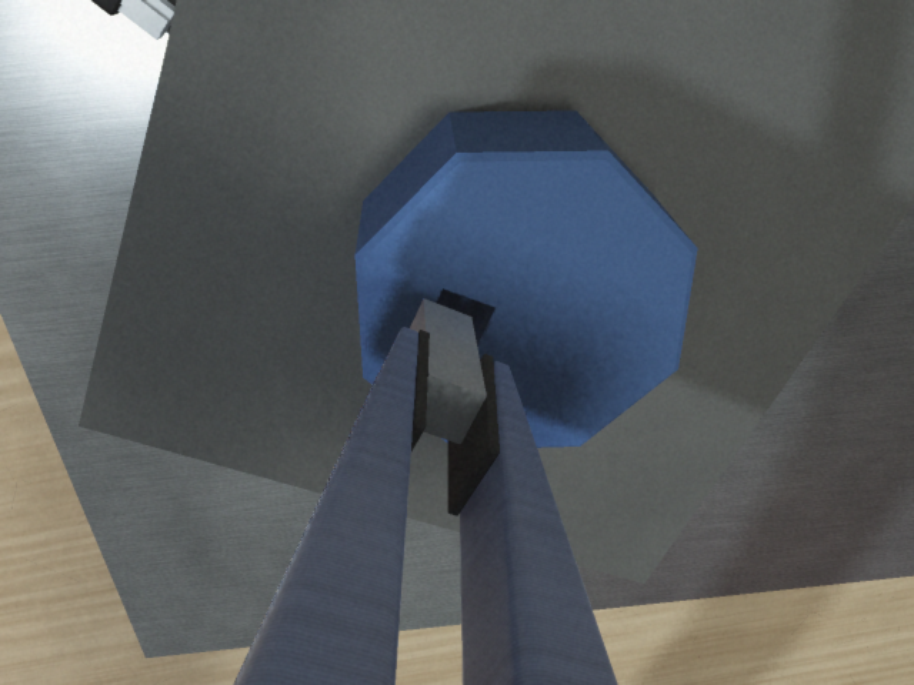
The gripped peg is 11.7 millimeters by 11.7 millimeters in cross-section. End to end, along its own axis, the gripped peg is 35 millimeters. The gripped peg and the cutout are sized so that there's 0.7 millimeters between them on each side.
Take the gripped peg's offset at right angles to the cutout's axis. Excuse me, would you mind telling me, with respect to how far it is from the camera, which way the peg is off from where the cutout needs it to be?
Too near the camera
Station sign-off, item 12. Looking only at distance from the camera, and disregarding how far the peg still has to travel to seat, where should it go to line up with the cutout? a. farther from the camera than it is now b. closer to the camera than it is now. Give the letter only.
a
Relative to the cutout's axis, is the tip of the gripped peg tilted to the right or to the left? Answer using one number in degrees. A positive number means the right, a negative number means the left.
-0.8
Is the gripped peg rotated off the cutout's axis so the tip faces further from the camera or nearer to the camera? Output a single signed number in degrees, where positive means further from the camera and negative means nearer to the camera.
2.1
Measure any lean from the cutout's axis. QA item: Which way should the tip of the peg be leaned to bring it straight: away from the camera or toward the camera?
The tip should be leaned 2.1° toward the camera.
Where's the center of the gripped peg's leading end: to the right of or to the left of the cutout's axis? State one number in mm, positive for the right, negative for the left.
-4.9
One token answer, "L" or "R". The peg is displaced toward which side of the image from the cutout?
L
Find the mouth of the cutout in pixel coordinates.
(458, 323)
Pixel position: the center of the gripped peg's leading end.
(437, 329)
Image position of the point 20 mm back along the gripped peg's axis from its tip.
(441, 372)
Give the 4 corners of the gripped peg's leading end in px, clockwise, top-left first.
(423, 298), (471, 316), (450, 359), (403, 341)
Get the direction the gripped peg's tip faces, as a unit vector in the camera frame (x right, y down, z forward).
[-0.06, -0.45, 0.89]
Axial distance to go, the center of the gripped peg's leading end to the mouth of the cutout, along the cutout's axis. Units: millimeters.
3.4 mm
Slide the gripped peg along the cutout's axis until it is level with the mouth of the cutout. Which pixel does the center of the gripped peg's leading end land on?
(436, 322)
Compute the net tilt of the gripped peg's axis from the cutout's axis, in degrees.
2.2
